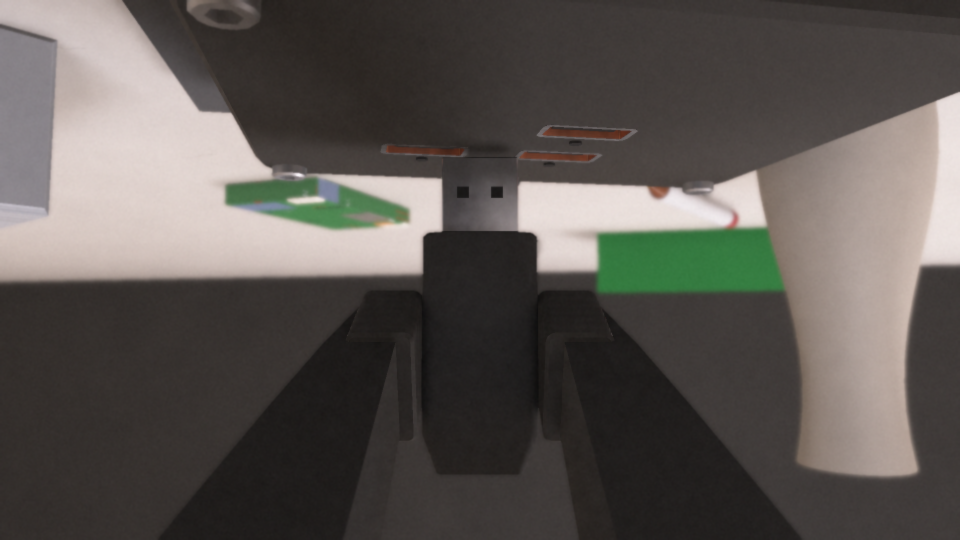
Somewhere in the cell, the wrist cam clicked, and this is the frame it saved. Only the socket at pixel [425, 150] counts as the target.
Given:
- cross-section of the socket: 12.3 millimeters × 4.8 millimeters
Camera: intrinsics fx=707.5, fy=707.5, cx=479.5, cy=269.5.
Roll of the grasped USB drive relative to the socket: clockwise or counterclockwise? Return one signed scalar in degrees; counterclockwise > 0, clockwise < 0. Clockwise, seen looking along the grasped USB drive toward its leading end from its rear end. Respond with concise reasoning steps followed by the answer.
Across its leading end, its midline runs from (442, 159) to (517, 159)
Matched to the socket, that would run from (442, 158) to (516, 161)
So it's rolled about 10° counterclockwise
So: 10
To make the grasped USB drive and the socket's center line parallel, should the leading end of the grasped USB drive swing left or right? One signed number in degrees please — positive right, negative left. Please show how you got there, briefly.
Leading end at (479, 159)
30 mm back along its center line: (479, 348)
If it were straight, that would be at (479, 348)
The difference has a component of 0.0 px right
At about 6.38 px/mm, that's 0.0 / 6.38 = 0.0 mm
Its rear end leans asin(0.0 / 30) = 0° that way
So: 0
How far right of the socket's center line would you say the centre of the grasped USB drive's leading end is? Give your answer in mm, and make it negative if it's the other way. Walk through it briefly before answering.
Leading end at (479, 159), socket at (425, 150)
Gap along the axis ≈ 1.6 mm
Pushed straight in, it lands at (479, 150)
Its miss has a component of 54.9 px right
Scale that way ≈ 6.24 px/mm
Offset = 54.9 / 6.24 = 8.8 mm
So: 8.8
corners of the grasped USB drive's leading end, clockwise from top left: (441, 156), (518, 156), (516, 163), (443, 163)
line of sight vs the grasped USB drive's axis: 77 degrees
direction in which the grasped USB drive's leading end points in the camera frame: [0.00, -1.00, 0.08]
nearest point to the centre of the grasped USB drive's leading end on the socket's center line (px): (425, 160)
